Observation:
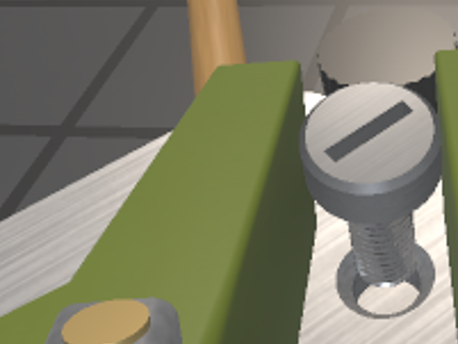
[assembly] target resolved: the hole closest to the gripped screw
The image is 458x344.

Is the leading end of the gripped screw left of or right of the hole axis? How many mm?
0.3 mm right
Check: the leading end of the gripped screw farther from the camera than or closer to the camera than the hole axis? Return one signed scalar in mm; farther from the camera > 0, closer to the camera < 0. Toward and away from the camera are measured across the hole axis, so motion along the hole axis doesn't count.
0.3
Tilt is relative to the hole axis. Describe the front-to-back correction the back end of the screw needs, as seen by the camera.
Leaning away from the camera
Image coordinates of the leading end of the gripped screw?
[385, 260]
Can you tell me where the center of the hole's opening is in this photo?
[385, 275]
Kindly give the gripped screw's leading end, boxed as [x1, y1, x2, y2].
[355, 234, 416, 288]
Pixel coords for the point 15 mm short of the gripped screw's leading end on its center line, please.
[377, 191]
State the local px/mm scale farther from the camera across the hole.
6.5
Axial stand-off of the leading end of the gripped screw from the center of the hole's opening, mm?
2.6 mm
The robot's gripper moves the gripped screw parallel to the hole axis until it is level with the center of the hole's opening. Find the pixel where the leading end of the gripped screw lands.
[387, 273]
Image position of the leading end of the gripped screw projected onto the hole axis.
[383, 262]
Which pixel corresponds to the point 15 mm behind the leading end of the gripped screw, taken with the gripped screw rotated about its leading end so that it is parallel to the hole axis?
[375, 179]
